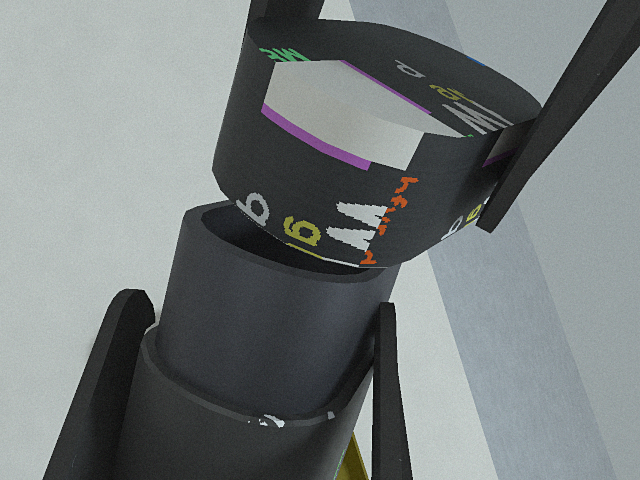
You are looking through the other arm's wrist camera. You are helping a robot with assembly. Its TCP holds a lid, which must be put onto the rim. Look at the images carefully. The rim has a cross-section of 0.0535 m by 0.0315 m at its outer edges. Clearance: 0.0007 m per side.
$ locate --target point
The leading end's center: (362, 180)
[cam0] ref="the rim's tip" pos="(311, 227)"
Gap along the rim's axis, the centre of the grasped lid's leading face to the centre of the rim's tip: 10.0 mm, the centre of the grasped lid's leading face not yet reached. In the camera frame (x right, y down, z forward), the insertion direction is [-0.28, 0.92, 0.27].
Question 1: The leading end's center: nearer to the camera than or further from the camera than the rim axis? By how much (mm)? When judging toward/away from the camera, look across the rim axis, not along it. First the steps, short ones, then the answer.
Leading end at (362, 180), rim at (311, 227)
Gap along the axis ≈ 10.0 mm
Pushed straight on, it lands at (346, 231)
Its miss has a component of 6.4 px further from the camera
Scale that way ≈ 1.35 px/mm
Offset = 6.4 / 1.35 = 4.7 mm
Answer: further, 4.7 mm

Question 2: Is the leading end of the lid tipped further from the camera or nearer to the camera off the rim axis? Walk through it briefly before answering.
If it were straight, the lid would be seen about 82° from end-on
It's seen about 65° from end-on
Its tail end leans 82 - 65 = 17° nearer to the camera, so its leading end points further from the camera
Answer: further

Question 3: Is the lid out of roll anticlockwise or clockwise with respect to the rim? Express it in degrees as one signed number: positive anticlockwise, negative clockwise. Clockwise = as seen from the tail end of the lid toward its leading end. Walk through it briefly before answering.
Across its leading end, its midline runs from (290, 129) to (446, 239)
Matched to the rim, that would run from (276, 133) to (454, 230)
So it's rolled about 14° clockwise
Answer: -14

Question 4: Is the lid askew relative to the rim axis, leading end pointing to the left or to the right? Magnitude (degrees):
left, 5 degrees

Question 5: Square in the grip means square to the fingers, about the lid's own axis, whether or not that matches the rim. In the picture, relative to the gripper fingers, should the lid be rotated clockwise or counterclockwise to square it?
It should be rotated counterclockwise.

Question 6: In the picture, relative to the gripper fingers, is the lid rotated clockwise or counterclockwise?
It's rotated clockwise.

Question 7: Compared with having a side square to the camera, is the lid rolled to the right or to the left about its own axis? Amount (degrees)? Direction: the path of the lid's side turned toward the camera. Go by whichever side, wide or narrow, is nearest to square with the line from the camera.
left, 25 degrees
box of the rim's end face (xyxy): [184, 192, 408, 283]
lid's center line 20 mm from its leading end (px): (409, 76)
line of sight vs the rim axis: 76 degrees
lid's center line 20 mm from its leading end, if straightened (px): (398, 68)
